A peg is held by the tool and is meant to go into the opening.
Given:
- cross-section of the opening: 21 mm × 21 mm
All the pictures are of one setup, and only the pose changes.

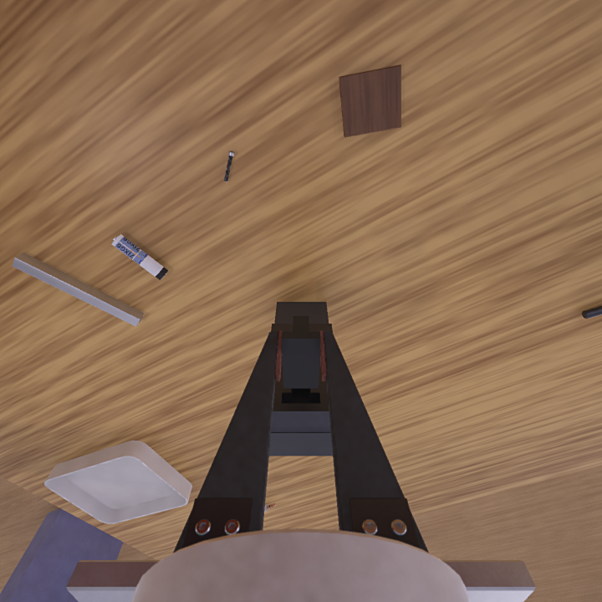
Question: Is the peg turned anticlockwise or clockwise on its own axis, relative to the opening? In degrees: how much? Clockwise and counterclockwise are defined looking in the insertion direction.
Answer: 0°
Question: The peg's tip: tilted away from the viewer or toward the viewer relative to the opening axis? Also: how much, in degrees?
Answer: 0°

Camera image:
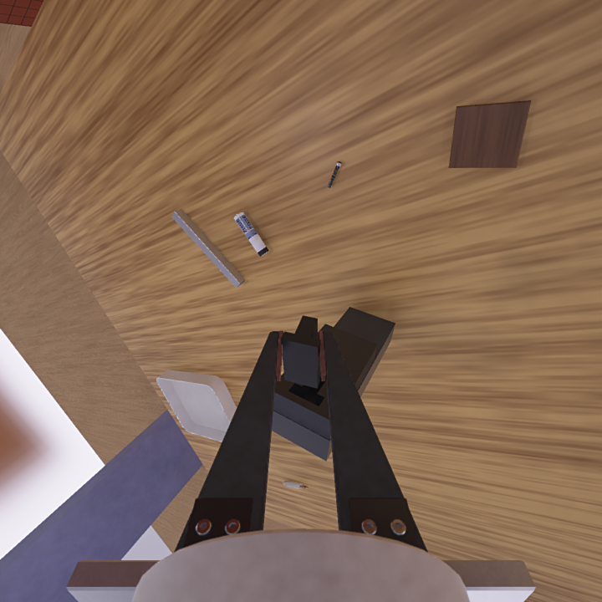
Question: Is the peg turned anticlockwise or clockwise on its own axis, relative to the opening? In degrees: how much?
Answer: Anticlockwise, 12°
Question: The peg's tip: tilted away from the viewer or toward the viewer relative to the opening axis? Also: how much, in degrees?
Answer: Away, 8°

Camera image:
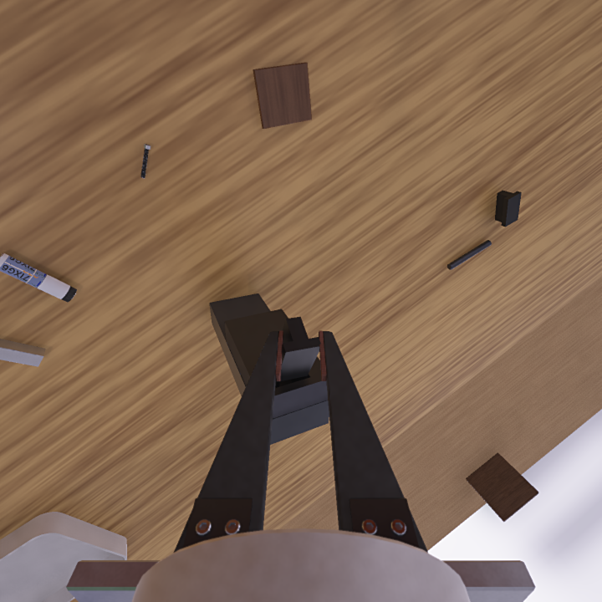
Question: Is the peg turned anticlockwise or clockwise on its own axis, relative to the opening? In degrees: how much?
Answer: Clockwise, 5°
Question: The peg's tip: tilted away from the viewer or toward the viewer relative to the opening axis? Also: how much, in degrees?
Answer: Away, 20°

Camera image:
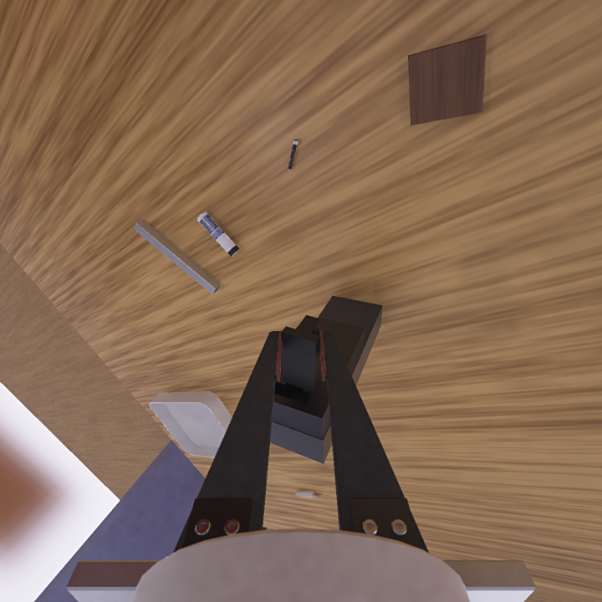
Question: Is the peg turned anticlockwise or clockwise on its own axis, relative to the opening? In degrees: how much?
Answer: Clockwise, 1°
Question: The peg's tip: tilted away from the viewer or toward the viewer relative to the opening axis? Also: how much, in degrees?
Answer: Toward, 1°

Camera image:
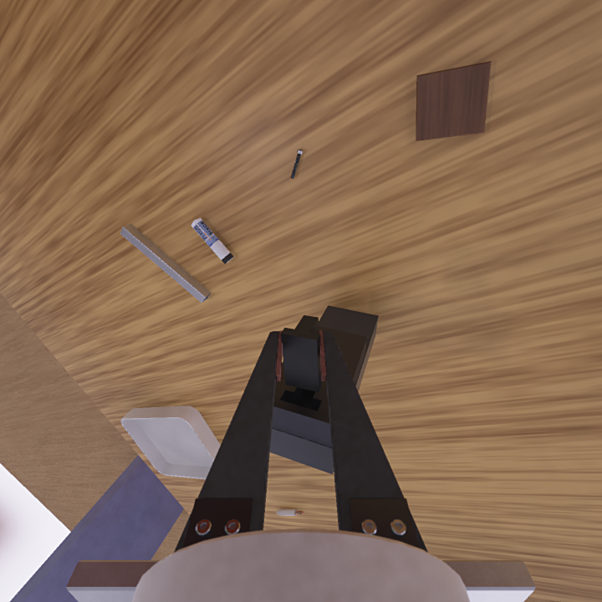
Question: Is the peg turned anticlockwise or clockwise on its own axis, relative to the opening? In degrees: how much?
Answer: 0°
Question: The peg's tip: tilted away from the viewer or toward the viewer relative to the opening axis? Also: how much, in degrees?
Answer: Toward, 1°

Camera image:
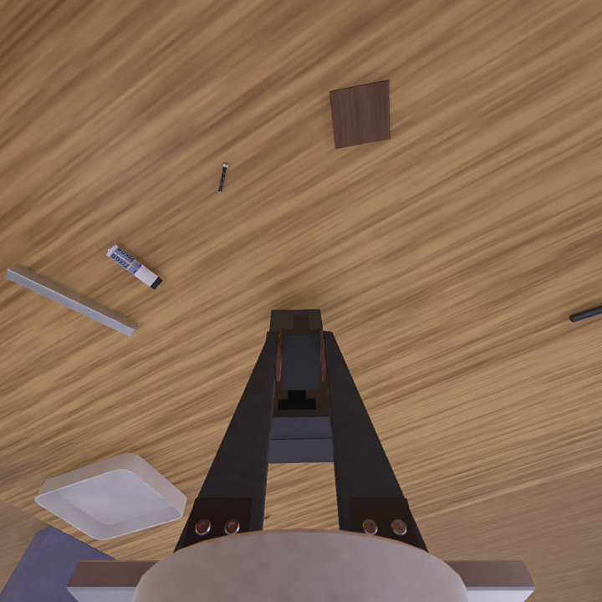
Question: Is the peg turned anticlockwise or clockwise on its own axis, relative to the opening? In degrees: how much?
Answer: Clockwise, 1°
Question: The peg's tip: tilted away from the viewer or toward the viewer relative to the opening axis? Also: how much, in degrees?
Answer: Toward, 4°

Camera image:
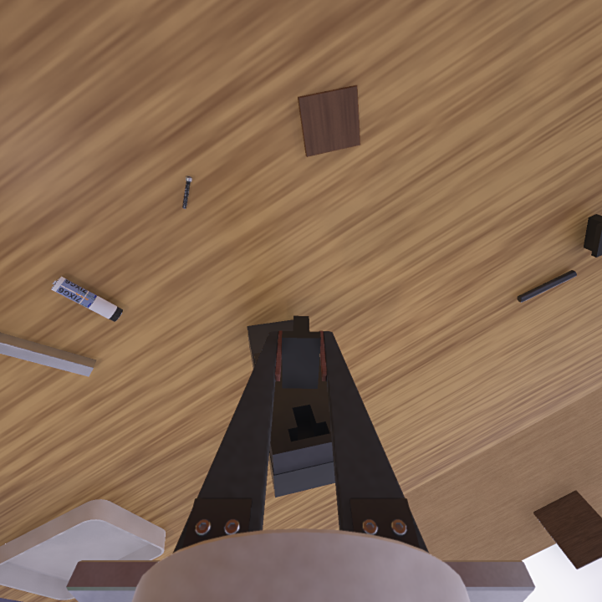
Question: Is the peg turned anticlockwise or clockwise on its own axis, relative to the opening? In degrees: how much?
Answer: Clockwise, 14°
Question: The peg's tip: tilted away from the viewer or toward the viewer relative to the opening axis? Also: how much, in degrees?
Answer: Toward, 1°

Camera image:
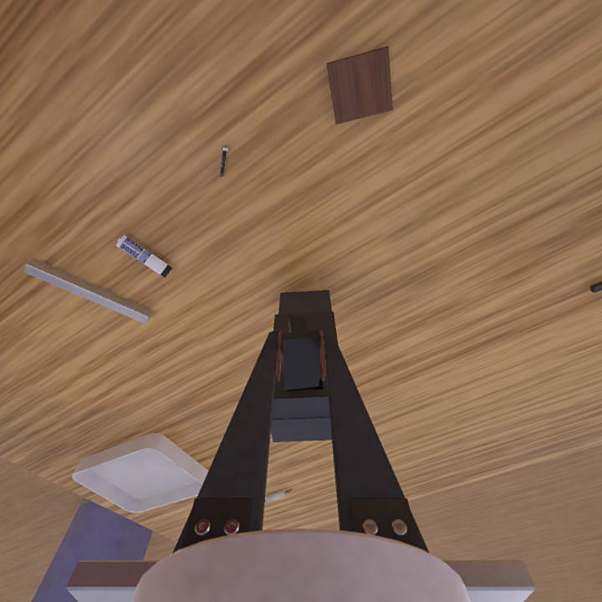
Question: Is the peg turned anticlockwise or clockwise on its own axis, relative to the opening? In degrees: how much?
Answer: Anticlockwise, 9°
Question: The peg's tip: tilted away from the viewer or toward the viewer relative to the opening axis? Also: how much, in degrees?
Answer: Toward, 2°
